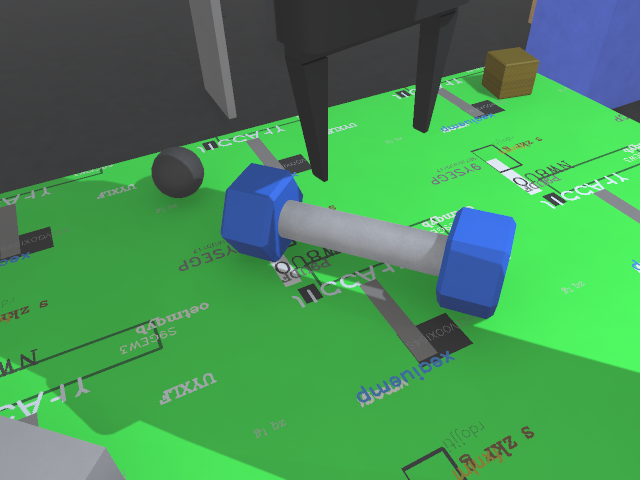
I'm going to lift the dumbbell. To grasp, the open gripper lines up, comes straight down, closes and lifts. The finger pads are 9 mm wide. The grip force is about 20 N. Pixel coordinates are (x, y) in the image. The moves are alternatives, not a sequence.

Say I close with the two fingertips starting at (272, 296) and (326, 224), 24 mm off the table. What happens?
A finger hits the dumbbell on the way in.

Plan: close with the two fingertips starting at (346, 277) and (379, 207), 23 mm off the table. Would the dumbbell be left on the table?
No
